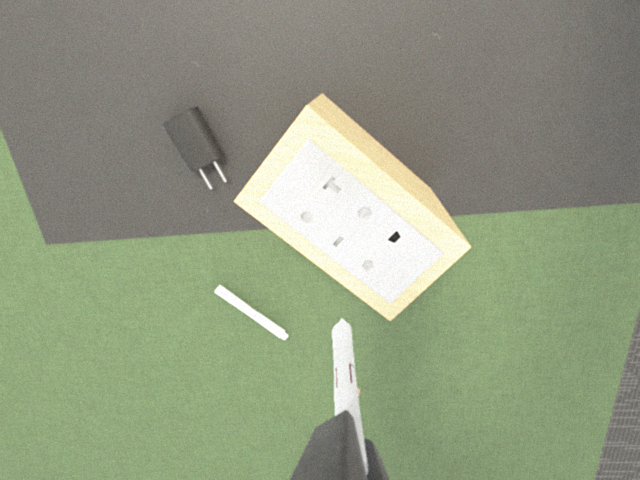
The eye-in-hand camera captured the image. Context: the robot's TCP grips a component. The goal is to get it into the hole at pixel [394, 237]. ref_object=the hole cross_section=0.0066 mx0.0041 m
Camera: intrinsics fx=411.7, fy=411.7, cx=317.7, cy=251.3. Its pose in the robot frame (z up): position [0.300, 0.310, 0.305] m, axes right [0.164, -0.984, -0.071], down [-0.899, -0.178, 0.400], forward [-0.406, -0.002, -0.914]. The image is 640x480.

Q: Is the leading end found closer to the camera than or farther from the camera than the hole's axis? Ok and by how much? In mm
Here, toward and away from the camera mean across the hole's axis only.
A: Farther, 14.8 mm
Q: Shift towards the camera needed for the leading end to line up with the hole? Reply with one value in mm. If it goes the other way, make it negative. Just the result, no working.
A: 14.8
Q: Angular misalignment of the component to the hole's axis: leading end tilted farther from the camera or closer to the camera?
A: Farther
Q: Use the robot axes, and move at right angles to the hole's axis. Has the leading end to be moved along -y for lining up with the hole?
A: Yes
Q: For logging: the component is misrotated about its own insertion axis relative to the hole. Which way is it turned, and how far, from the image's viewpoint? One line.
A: counterclockwise 11 degrees
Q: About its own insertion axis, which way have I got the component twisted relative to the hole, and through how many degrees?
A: Counterclockwise, through 11 degrees.
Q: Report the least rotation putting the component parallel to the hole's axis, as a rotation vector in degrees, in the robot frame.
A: [-1, -9, 0]
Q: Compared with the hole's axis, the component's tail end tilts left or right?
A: Right
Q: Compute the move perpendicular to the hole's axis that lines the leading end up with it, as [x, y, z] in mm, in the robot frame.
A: [22.1, -21.1, 0.0]
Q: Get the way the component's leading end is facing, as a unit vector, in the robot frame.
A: [-0.16, 0.02, -0.99]
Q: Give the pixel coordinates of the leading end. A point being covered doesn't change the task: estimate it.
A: (341, 325)
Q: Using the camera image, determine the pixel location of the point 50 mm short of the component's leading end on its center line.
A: (346, 403)
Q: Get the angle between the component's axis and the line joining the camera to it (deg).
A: 25°
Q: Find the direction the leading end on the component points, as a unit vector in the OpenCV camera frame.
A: [0.03, -0.26, 0.97]
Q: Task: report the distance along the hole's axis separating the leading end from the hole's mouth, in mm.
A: 50.0 mm
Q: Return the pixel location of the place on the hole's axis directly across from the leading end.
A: (408, 287)
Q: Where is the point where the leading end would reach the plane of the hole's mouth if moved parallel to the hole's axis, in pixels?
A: (343, 270)
